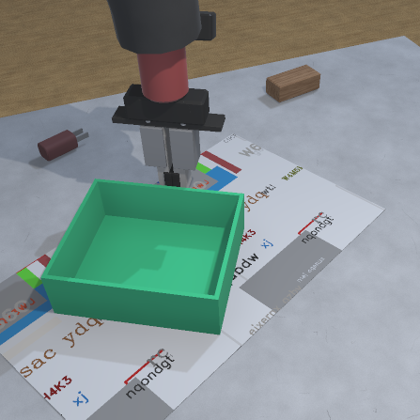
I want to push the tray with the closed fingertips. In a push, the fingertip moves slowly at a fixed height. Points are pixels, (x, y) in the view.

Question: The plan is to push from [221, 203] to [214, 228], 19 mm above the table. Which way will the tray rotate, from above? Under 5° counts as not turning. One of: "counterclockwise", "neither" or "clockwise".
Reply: clockwise
